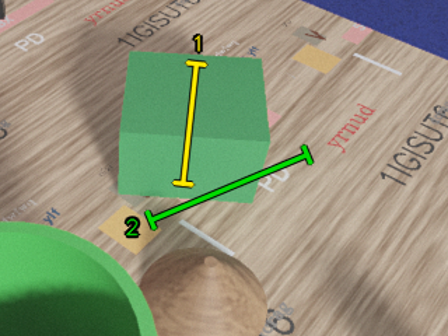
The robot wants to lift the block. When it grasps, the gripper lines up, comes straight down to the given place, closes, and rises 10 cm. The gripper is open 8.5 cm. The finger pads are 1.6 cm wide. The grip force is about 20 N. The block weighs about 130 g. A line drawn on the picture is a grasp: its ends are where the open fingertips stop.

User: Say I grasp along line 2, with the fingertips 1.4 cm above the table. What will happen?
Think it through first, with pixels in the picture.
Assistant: Open fingertips: [150, 220] and [307, 154]
Way in: clear.
The fingers overlap it by 2.5 cm from their tips.
They meet a corner or a slope.
That's too steep for friction to hold.
Answer: It slips out as the fingers close.
